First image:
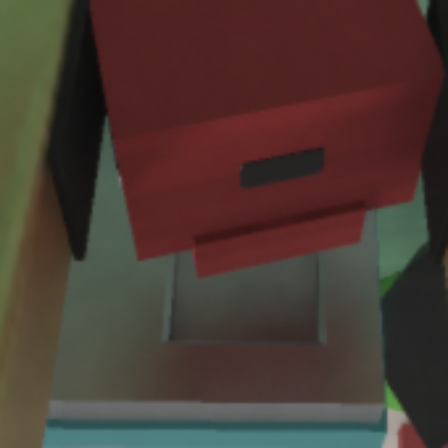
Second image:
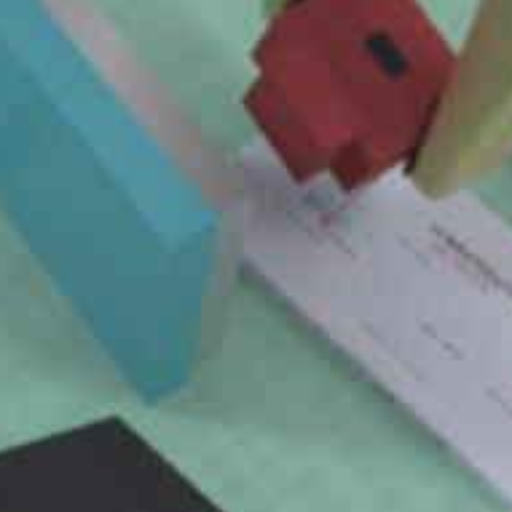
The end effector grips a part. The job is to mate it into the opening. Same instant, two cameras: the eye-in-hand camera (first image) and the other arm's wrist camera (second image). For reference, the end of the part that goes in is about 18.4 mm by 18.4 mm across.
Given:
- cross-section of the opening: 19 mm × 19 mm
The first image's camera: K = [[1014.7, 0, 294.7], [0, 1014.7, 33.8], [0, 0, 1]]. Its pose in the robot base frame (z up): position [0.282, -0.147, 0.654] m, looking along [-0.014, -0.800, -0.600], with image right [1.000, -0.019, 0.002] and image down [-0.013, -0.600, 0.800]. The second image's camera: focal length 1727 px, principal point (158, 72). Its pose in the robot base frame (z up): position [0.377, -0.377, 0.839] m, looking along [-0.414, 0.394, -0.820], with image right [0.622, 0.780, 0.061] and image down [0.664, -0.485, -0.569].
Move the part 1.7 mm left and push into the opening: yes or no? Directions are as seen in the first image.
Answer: No. Twist the part 14° clockwise, as seen from its rear end. Then make that move, and push it straight in.
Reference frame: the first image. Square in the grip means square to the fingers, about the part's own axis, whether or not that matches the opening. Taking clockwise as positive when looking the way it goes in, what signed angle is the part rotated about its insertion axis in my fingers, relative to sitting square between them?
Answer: -14°
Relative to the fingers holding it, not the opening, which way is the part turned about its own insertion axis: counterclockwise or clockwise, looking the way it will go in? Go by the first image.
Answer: Counterclockwise
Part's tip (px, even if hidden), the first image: (260, 191)
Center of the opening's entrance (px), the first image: (246, 267)
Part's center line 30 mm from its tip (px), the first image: (263, 37)
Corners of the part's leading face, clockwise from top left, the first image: (172, 143), (313, 115), (354, 243), (201, 277)
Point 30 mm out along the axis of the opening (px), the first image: (246, 151)
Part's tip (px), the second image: (281, 124)
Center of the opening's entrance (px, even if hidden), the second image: (178, 172)
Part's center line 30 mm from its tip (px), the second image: (417, 46)
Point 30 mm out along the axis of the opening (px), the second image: (321, 89)
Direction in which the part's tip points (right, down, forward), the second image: [-0.81, 0.45, -0.37]
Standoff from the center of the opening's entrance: 20.1 mm
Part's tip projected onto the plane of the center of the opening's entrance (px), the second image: (184, 180)
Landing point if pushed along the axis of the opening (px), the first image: (259, 264)
